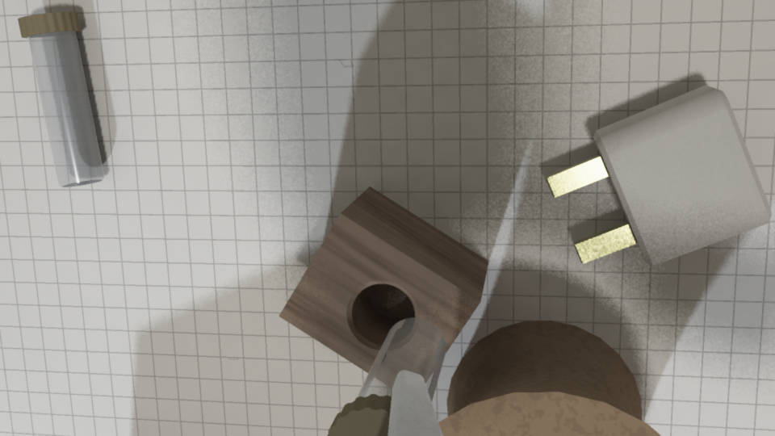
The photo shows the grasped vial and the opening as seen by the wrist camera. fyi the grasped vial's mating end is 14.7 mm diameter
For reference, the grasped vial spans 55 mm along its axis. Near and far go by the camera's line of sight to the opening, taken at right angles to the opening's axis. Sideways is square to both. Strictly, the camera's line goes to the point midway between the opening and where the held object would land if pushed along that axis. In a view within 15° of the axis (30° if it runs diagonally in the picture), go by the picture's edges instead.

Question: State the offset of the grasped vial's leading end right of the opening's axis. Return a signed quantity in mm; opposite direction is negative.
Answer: 11.1
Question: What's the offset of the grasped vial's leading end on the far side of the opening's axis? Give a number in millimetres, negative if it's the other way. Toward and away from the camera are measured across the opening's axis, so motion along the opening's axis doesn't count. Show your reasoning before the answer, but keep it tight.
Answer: Tip at (416, 345), opening at (382, 316)
Gap along the axis ≈ 32.1 mm
Pushed straight in, it lands at (431, 304)
Its miss has a component of 31.6 px towards the camera
Scale that way ≈ 3.36 px/mm
Offset = 31.6 / 3.36 = 9.4 mm
Answer: -9.4
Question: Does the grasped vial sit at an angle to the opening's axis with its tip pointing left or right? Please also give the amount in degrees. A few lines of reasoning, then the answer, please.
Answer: Tip at (416, 345)
30 mm back along its center line: (396, 397)
If it were straight, that would be at (396, 397)
The difference has a component of 0.0 px left
At about 4.85 px/mm, that's 0.0 / 4.85 = 0.0 mm
Its tail end leans asin(0.0 / 30) = 0° that way
Answer: 0°
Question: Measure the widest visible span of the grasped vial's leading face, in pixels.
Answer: 55 px
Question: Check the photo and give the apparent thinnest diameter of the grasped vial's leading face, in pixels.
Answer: 51 px
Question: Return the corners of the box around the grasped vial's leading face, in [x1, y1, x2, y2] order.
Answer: [389, 319, 443, 371]
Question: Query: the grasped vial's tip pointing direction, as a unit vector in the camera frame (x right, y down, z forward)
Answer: [0.17, -0.21, 0.96]
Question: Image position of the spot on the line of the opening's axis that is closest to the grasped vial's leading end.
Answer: (359, 358)
